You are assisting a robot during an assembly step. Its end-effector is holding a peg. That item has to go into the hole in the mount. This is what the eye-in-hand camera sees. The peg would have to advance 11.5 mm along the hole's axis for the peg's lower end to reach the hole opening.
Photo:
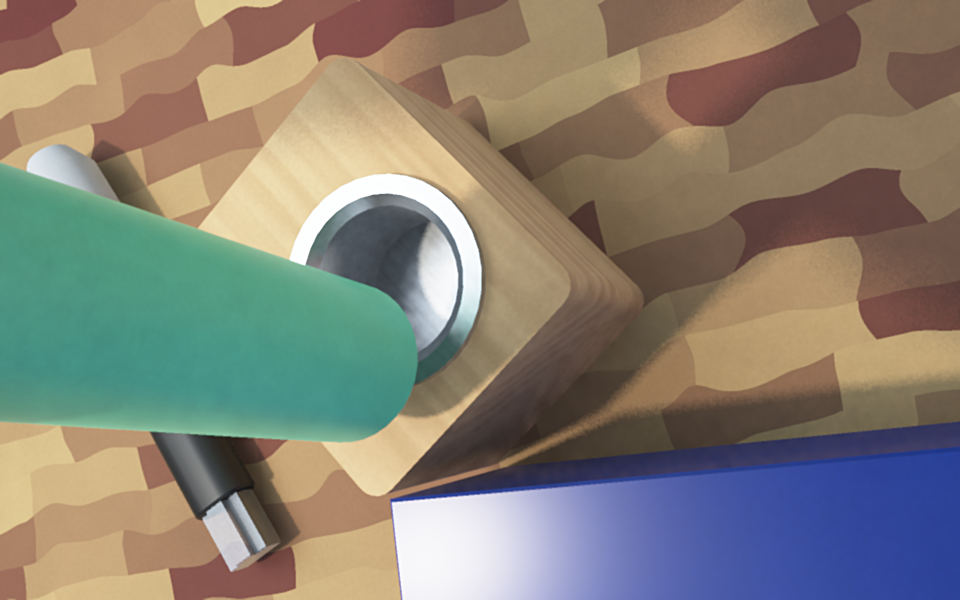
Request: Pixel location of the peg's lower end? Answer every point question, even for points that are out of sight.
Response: (346, 362)
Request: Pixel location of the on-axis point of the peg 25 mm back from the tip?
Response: (257, 345)
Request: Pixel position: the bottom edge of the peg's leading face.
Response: (336, 442)
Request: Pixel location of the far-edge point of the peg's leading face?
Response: (279, 357)
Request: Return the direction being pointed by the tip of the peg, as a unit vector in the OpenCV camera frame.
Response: [0.40, 0.15, 0.90]
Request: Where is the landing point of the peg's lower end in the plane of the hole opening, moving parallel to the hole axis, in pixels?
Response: (378, 362)
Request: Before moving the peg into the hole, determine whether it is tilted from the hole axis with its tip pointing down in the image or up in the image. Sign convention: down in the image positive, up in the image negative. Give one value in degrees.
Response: +6
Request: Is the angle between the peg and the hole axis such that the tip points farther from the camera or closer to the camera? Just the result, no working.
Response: Closer
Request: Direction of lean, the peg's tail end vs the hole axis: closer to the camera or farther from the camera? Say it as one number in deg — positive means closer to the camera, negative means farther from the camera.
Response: -2
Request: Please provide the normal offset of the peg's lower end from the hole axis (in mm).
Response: 14.0
